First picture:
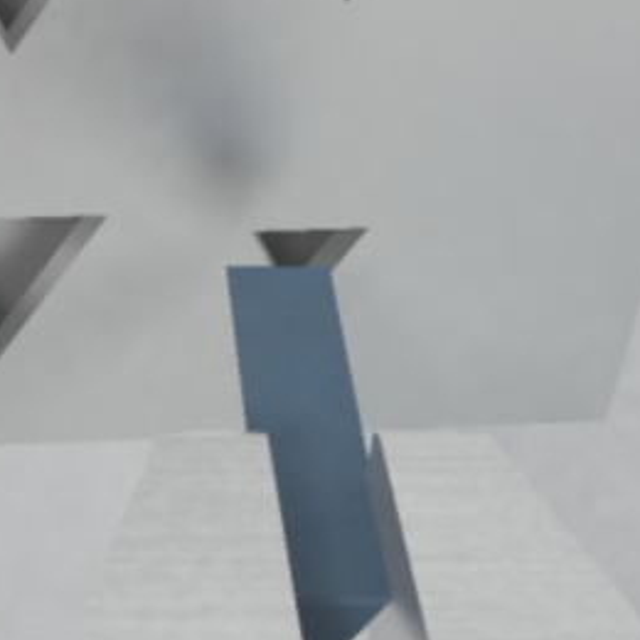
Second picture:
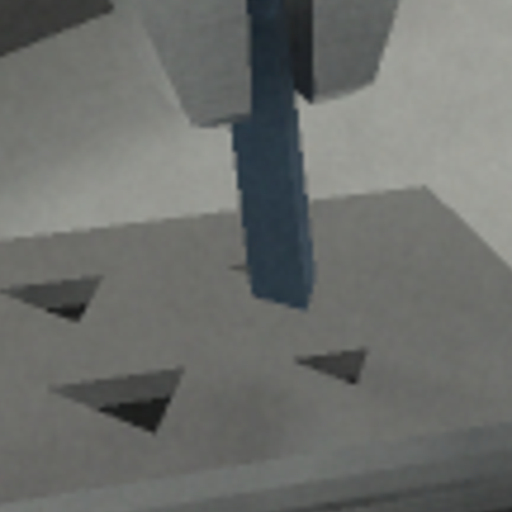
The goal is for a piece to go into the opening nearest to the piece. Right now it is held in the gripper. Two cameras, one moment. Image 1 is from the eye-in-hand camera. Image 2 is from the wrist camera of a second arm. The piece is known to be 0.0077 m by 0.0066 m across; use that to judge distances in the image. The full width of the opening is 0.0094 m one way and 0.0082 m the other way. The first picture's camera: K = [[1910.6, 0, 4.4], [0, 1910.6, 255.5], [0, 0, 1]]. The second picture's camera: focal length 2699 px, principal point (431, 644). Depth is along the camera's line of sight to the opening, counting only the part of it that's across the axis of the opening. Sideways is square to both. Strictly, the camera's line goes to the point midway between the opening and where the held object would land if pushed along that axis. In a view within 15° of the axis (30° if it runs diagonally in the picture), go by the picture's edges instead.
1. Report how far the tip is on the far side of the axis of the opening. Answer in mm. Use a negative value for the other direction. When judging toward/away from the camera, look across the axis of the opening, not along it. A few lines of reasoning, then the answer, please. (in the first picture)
The first picture: tip at (274, 287), opening at (305, 257)
The second picture: tip at (292, 297), opening at (338, 364)
Let g be the gap along the axis, d the offset away from the first picture's camera, and s the offset to the right in the first picture
s ≈ -3.0 mm
In the first picture it looks 1.3 mm out along the axis: 0.63 g + 0.78 d + 0.01 s = 1.3
In the second picture it looks 7.1 mm out along the axis: 0.9 g - 0.31 d + 0.31 s = 7.1
Solving: g = 7.4 mm, d = -4.3 mm
Final answer: -4.3
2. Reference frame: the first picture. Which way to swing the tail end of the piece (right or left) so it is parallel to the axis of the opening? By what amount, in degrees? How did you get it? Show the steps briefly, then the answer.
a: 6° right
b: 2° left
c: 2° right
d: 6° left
Tip at (274, 287)
30 mm back along its center line: (321, 580)
If it were straight, that would be at (379, 580)
The difference has a component of 53.8 px left
At about 16.33 px/mm, that's 53.8 / 16.33 = 3.3 mm
Its tail end leans asin(3.3 / 30) = 6° that way, so its tip points right
Final answer: a
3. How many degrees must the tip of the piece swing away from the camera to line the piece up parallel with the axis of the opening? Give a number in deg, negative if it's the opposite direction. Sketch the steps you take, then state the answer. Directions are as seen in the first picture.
If it were straight, the piece would be seen about 40° from end-on
It's seen about 37° from end-on
Its tail end leans 40 - 37 = 3° closer to the camera, so its tip points farther from the camera
Final answer: -3
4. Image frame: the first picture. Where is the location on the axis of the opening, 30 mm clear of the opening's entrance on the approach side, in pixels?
(408, 526)
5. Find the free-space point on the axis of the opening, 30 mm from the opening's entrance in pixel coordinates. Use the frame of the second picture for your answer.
(343, 103)
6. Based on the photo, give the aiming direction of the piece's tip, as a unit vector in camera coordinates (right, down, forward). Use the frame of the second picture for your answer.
[0.07, 0.82, 0.57]
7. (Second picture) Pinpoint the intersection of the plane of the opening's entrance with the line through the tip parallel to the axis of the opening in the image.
(291, 359)
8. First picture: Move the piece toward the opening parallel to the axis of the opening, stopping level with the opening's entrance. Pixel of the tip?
(254, 229)
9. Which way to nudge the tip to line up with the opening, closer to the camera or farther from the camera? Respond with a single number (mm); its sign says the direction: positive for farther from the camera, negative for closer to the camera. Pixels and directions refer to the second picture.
-1.1
